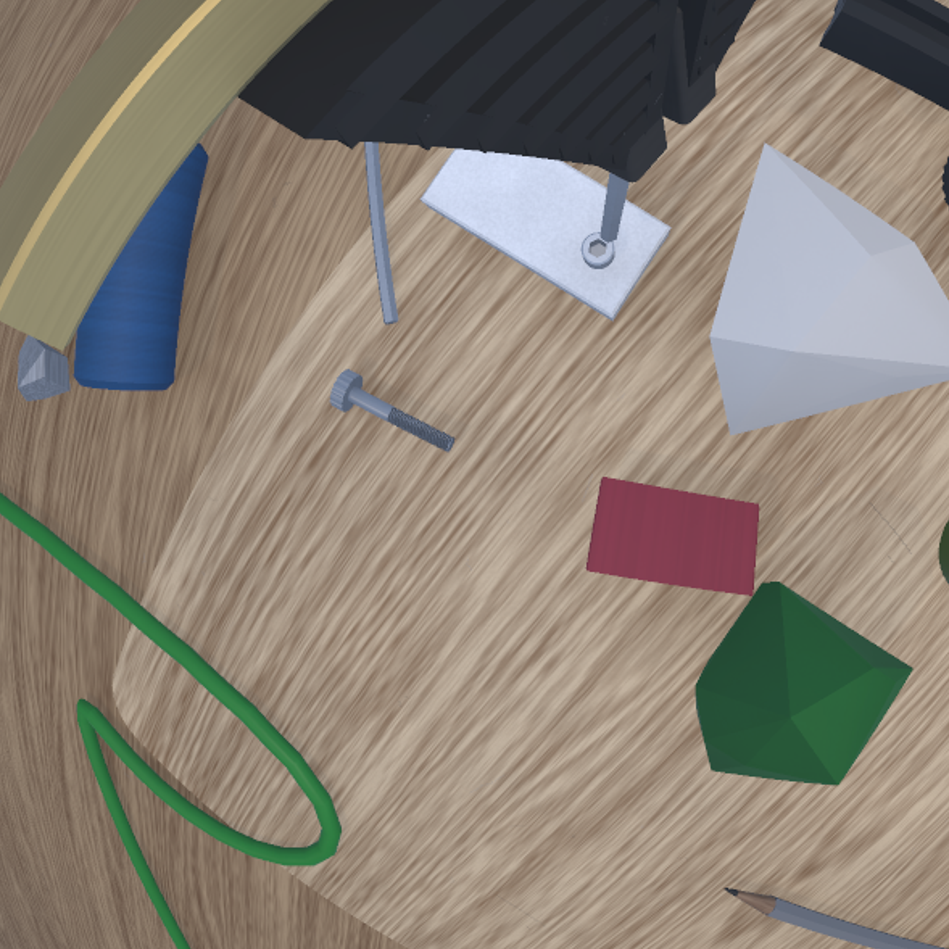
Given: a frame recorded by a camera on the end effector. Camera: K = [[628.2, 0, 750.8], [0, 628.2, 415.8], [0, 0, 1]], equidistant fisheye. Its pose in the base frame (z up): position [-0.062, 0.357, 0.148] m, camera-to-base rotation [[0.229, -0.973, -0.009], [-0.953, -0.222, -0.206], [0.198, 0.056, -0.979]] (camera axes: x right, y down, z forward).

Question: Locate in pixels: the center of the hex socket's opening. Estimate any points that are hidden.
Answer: (597, 248)

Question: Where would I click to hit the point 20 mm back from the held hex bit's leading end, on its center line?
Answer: (616, 193)

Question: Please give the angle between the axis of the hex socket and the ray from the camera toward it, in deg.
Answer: 12 degrees

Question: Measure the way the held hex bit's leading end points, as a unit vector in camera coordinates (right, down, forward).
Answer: [-0.28, 0.07, 0.96]

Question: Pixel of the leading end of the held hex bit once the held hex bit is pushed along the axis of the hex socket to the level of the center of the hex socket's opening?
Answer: (609, 243)

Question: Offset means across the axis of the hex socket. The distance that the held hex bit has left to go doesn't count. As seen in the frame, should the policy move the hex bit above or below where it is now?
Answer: Below

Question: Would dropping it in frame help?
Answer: Yes

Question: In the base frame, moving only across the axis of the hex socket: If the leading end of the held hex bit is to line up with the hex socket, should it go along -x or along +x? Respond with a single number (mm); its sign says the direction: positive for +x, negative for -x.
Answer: -1.7

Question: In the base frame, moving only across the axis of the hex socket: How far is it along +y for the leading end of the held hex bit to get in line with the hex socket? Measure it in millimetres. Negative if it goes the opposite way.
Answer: 2.2

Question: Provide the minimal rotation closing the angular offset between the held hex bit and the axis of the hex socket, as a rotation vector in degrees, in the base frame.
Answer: [-3, -8, 0]

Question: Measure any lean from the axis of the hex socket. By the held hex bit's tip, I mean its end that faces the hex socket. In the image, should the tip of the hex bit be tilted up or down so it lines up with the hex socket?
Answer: up

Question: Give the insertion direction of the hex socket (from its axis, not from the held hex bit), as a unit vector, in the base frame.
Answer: [0.00, 0.00, -1.00]

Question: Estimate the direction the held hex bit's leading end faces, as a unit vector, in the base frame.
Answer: [-0.14, 0.05, -0.99]
